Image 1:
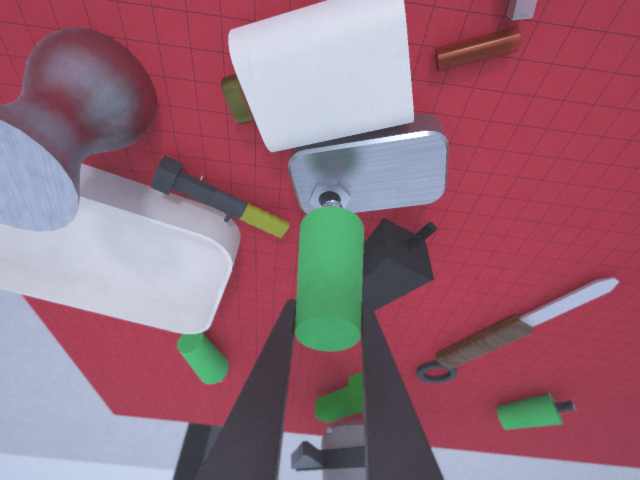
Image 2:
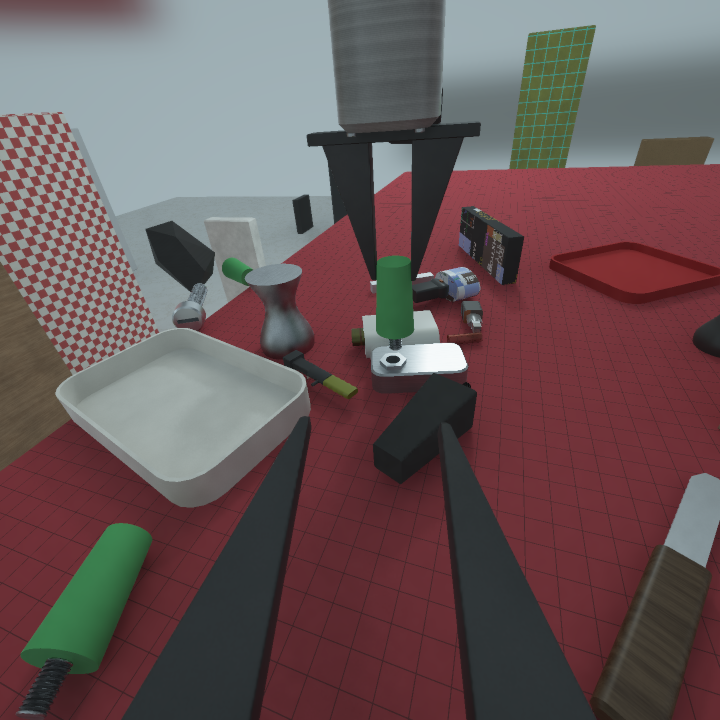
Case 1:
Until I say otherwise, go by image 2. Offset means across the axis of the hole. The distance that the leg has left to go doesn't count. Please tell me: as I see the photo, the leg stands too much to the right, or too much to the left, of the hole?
Too much to the right
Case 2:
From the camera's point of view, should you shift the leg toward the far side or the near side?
The near side
